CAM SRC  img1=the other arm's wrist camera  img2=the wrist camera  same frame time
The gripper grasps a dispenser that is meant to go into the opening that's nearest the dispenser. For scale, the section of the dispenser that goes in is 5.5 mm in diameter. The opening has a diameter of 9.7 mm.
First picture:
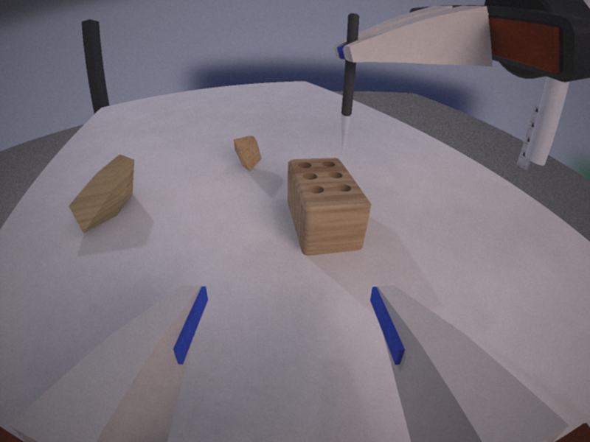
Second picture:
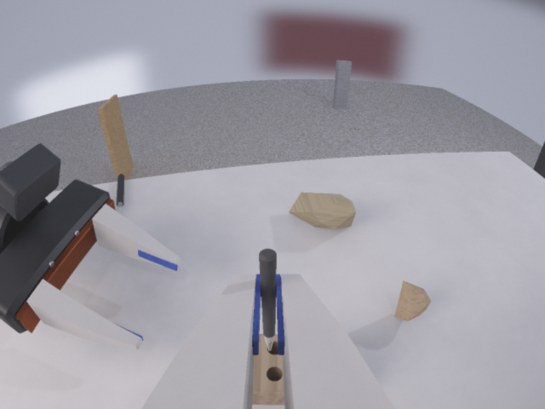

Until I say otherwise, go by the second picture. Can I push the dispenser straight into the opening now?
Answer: Not yet. Shift the dispenser 3 mm to the right and 4 mm nearer to the camera. Then push it straight in.
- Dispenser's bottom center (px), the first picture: [342, 149]
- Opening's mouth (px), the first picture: [343, 187]
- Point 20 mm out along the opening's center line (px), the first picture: [347, 158]
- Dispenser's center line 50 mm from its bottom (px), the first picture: [350, 60]
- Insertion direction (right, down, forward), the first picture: [-0.02, 0.82, 0.57]
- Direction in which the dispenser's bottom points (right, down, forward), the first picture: [-0.02, 0.81, 0.58]
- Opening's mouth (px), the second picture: [274, 374]
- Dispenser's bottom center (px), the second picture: [269, 350]
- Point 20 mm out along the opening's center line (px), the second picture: [275, 362]
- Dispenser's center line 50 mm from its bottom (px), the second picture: [268, 297]
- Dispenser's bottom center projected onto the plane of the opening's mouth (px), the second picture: [269, 367]
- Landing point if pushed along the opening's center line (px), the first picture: [338, 190]
